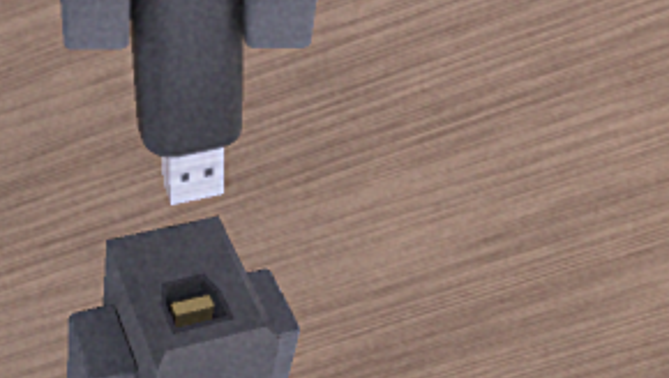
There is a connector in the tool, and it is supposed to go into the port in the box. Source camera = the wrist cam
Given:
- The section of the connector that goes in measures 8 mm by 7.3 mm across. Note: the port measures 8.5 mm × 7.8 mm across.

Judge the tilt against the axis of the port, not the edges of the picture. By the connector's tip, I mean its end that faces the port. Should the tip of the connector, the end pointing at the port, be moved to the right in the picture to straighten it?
No
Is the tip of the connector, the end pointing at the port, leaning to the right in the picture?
Yes
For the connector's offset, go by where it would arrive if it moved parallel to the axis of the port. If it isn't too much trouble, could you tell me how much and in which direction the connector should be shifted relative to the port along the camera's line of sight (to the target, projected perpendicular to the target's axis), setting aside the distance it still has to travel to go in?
5.8 mm toward the camera
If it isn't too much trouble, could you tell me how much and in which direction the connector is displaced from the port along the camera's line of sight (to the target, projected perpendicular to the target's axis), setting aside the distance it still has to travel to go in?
5.8 mm away from the camera
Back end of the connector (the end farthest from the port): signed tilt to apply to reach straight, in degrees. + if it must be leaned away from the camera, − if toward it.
2.5°
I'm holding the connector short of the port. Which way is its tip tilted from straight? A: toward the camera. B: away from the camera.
B
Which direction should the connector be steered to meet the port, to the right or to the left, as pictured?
It should be steered to the right.
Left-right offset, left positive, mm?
2.8 mm
